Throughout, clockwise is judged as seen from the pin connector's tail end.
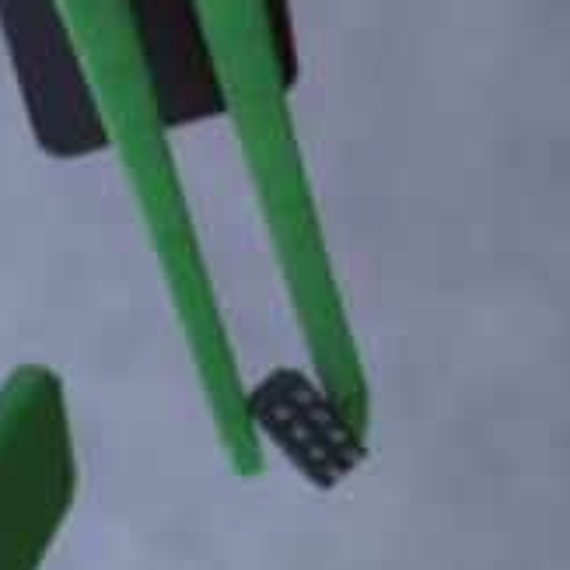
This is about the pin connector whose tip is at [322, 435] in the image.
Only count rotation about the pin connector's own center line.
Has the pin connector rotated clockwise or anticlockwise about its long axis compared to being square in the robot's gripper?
Clockwise

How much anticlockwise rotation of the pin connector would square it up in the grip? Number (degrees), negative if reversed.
24

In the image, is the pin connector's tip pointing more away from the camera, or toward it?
Toward
